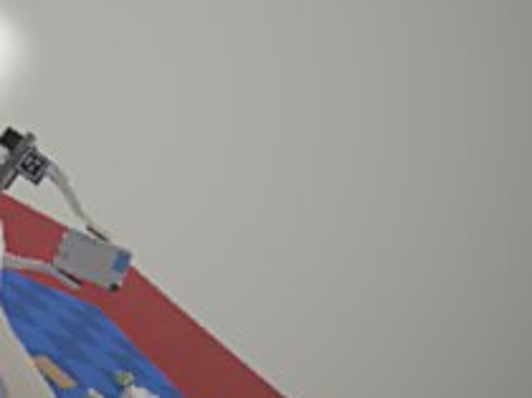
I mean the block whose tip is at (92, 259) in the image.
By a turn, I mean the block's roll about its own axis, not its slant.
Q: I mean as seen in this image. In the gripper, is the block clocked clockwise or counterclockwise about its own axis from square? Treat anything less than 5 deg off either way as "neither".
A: counterclockwise
